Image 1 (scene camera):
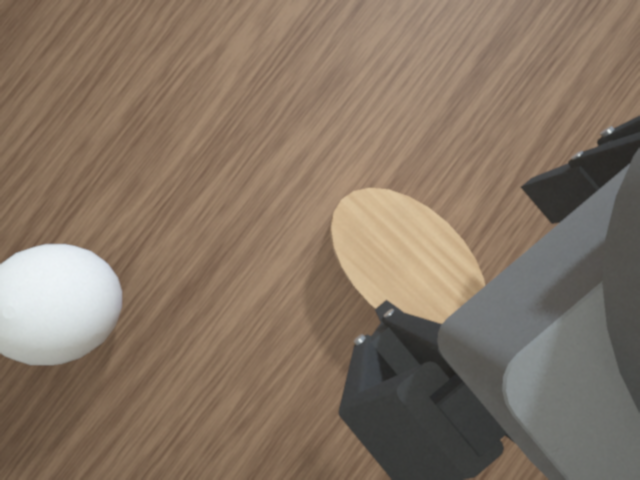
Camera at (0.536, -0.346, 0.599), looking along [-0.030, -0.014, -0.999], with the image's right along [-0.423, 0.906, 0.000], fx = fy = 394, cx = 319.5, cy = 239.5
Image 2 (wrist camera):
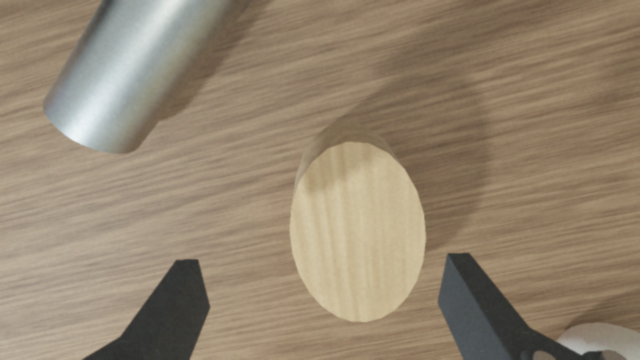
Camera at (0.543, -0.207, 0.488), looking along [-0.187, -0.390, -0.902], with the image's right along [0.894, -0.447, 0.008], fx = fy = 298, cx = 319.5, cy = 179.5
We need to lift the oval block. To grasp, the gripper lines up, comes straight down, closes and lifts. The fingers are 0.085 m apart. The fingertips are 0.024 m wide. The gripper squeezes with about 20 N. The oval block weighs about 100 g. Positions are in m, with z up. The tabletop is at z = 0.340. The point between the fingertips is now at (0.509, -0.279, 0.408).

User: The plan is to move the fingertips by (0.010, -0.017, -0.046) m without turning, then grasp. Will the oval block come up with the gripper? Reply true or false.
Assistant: true
